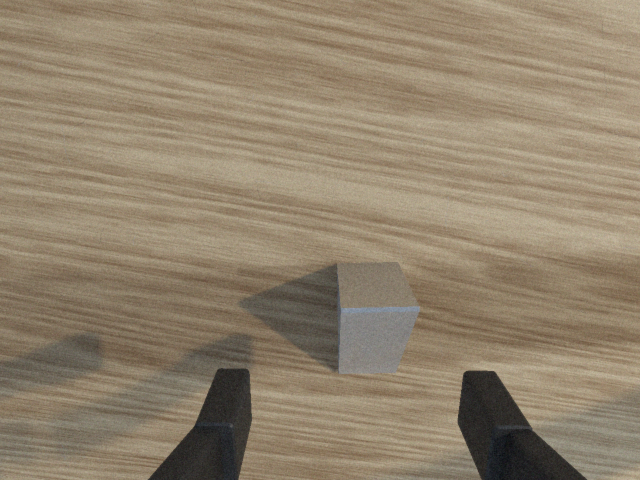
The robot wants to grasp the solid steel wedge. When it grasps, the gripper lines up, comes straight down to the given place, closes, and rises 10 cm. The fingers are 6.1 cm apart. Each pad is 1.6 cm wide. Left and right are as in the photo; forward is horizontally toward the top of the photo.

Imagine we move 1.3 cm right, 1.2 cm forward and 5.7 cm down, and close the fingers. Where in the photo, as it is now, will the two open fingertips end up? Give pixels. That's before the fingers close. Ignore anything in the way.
(303, 281) and (451, 282)

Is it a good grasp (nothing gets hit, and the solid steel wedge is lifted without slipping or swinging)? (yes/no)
yes
